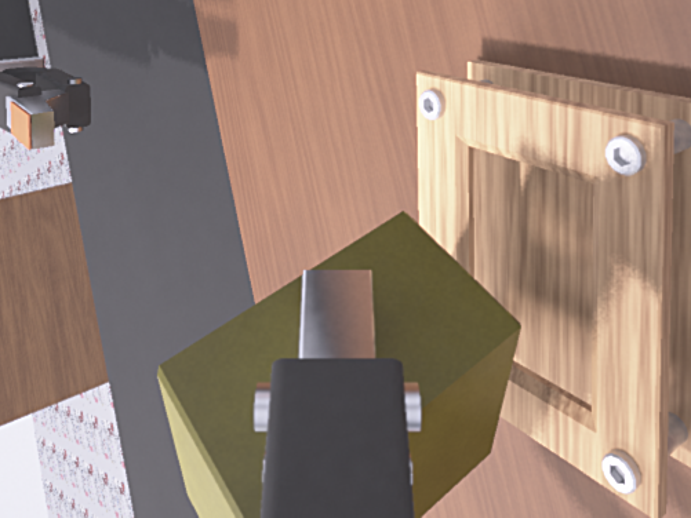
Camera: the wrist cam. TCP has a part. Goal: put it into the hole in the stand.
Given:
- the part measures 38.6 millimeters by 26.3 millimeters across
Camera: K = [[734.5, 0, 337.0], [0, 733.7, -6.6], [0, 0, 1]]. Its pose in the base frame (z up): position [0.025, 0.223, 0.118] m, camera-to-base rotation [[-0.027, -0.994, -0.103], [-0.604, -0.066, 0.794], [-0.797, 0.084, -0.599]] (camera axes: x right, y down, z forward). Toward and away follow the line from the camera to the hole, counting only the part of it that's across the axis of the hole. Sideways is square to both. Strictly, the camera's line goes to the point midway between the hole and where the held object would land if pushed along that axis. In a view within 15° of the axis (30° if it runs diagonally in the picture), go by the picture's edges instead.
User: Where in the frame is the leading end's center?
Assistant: [450, 331]
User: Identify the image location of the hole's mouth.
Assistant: [520, 272]
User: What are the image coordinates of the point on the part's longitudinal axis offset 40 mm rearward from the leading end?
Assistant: [251, 485]
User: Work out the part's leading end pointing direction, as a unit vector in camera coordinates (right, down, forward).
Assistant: [0.80, -0.33, 0.50]
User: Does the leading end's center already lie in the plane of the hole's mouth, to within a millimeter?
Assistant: No
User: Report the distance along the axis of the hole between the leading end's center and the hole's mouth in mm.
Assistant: 12.8 mm
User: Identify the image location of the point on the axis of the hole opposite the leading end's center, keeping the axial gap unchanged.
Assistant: [470, 296]
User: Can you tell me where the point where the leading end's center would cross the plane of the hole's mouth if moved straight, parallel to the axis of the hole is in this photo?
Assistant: [499, 306]
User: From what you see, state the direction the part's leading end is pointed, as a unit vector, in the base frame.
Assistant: [0.26, -0.07, -0.96]
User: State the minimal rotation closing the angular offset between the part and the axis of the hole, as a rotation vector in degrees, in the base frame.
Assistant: [4, 15, 0]
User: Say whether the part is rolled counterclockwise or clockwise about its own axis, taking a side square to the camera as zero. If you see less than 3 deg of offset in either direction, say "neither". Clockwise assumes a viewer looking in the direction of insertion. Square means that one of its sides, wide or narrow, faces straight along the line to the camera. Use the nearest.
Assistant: Counterclockwise
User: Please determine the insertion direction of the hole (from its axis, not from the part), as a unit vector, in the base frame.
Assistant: [0.00, 0.00, -1.00]
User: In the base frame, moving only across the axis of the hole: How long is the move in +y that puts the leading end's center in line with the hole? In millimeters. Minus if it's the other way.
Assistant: -4.7
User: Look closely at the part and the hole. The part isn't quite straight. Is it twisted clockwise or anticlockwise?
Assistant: clockwise
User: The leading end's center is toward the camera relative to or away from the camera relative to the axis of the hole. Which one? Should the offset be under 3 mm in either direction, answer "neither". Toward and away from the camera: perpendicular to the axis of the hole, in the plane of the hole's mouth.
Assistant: Away
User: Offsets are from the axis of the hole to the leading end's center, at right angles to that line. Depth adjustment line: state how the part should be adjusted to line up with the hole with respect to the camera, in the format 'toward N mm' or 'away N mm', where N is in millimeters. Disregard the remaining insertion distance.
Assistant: toward 9.0 mm
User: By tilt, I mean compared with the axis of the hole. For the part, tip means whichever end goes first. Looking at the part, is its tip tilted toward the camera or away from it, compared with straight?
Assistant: toward
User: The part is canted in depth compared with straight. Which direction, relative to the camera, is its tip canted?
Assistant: Toward the camera
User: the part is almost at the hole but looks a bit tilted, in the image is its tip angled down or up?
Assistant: its tip is angled up.
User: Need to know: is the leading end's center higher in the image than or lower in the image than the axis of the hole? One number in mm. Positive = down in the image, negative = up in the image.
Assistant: 3.5
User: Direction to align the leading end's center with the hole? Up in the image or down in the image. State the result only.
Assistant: Up
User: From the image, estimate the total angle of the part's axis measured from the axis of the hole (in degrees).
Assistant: 16 deg
